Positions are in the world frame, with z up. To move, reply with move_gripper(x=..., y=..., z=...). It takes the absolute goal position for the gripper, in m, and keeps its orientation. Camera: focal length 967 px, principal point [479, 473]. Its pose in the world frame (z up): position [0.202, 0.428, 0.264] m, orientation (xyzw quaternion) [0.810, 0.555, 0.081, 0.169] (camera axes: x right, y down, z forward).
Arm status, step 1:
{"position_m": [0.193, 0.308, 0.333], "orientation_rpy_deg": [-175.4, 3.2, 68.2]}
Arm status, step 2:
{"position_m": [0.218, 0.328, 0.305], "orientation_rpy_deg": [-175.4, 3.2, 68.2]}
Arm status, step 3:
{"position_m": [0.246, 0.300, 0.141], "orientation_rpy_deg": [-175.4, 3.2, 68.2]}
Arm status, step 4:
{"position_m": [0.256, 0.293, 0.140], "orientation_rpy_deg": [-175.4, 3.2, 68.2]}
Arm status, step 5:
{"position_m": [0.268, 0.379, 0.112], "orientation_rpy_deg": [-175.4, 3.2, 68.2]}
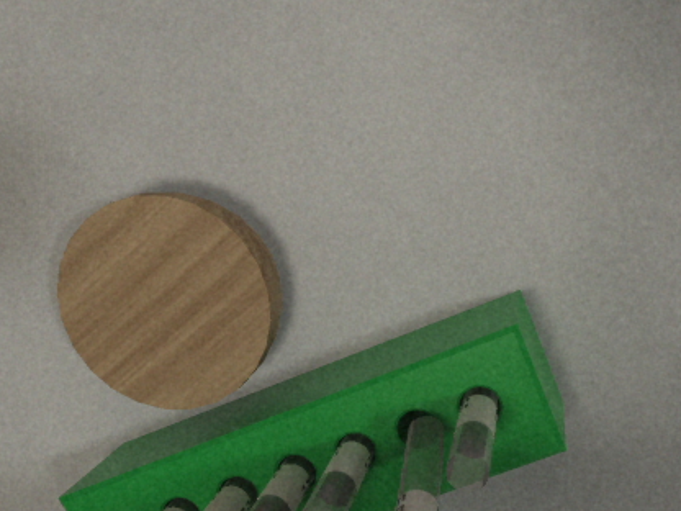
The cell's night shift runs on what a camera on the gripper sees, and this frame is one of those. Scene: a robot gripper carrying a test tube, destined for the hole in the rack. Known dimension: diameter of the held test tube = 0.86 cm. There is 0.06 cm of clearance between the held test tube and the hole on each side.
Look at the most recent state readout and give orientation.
[-175.4, 3.2, 68.2]
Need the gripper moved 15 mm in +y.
move_gripper(x=0.268, y=0.394, z=0.112)
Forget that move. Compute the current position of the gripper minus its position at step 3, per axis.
[0.022, 0.079, -0.029]
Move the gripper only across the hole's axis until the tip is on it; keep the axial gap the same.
move_gripper(x=0.268, y=0.376, z=0.112)
